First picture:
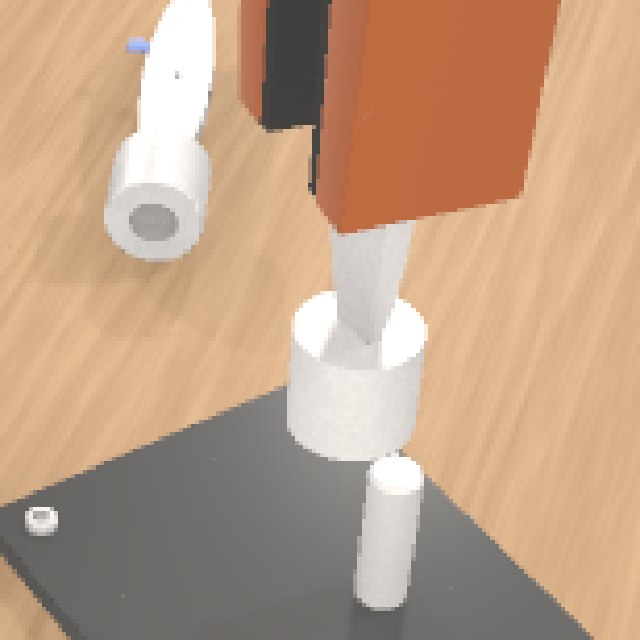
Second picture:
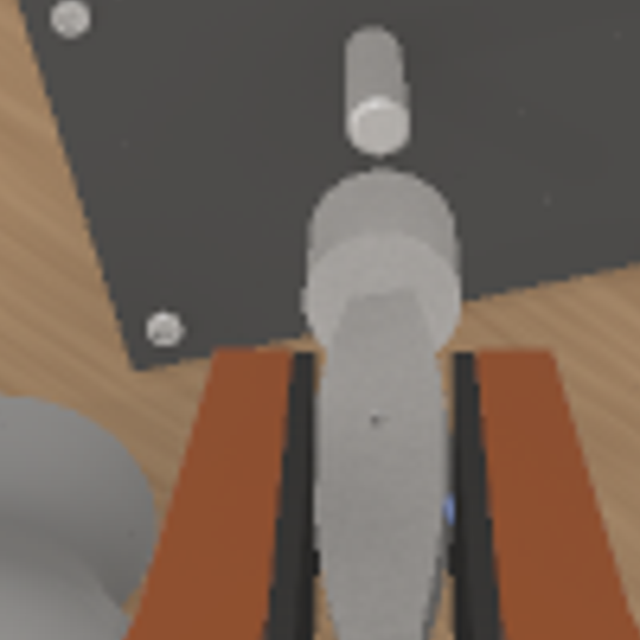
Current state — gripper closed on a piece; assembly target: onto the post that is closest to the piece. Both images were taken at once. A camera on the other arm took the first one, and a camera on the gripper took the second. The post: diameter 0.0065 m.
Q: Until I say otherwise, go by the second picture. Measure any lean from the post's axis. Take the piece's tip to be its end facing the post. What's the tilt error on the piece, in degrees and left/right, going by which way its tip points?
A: 2° right

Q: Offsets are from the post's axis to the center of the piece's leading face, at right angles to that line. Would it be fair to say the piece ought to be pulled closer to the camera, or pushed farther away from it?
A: pulled
